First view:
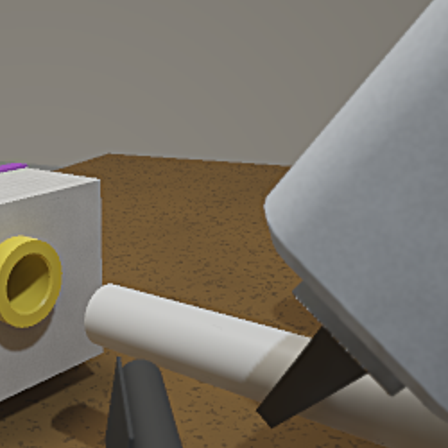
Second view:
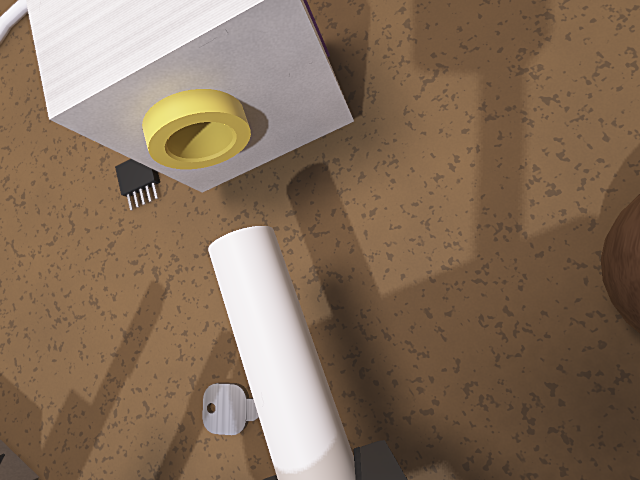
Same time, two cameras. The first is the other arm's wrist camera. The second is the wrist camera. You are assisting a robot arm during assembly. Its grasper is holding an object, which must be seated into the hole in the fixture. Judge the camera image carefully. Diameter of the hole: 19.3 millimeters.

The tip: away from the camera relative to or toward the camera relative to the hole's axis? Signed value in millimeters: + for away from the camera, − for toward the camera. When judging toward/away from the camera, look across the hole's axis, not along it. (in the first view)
3.0
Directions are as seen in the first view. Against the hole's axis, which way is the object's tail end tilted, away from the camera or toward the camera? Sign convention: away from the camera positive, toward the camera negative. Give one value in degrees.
1
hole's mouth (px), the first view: [30, 284]
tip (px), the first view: [105, 314]
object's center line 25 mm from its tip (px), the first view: [173, 335]
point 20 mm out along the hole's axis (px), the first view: [73, 298]
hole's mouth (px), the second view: [201, 143]
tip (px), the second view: [241, 240]
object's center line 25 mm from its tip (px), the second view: [269, 325]
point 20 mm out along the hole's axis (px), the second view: [219, 203]
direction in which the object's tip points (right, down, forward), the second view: [-0.35, -0.90, 0.25]
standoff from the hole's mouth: 31.6 mm
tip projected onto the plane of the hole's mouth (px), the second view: [212, 144]
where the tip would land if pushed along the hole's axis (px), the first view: [34, 291]
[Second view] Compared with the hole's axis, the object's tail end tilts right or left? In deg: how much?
right, 1°
